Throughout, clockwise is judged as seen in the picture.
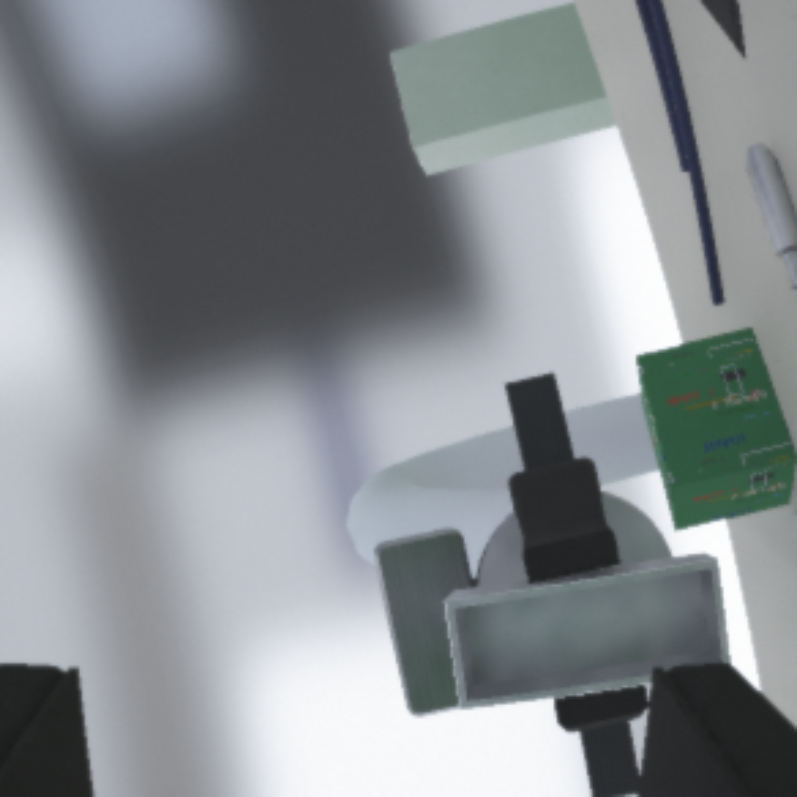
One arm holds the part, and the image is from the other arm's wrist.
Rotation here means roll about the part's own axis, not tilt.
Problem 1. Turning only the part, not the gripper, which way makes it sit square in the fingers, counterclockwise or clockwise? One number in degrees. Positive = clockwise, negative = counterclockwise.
-3.9
